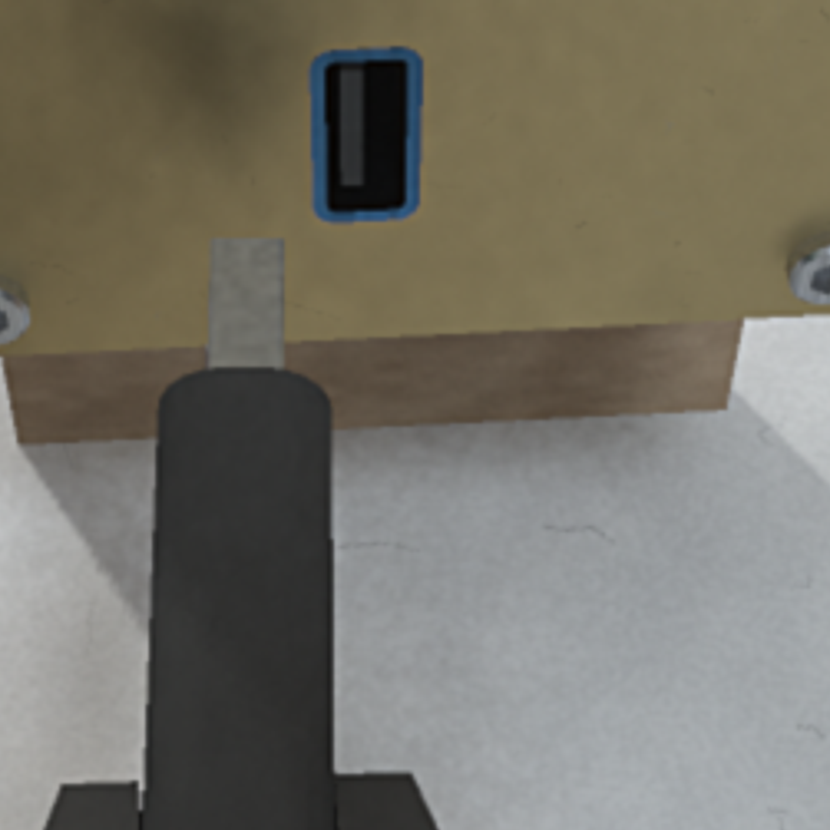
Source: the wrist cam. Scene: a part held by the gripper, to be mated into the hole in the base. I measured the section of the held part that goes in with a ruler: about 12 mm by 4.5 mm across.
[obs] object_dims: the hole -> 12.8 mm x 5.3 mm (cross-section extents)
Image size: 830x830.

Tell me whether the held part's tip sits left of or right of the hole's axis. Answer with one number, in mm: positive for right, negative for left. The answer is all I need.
-8.1

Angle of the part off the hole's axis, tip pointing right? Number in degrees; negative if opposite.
2.5

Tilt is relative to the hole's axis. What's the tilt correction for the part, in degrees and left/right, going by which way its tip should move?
2.5° left

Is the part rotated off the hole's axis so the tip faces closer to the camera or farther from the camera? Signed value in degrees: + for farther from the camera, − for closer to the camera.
0.1

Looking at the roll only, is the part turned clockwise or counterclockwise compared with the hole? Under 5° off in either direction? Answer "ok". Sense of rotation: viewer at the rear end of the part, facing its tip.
ok

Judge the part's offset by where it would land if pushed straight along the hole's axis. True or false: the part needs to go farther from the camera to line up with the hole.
False

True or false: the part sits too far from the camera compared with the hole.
True
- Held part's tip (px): [248, 303]
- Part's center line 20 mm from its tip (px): [244, 559]
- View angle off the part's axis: 47.3°

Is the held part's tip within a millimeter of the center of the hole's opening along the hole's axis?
No
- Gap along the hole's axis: 10.0 mm
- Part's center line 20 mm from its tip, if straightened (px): [259, 559]
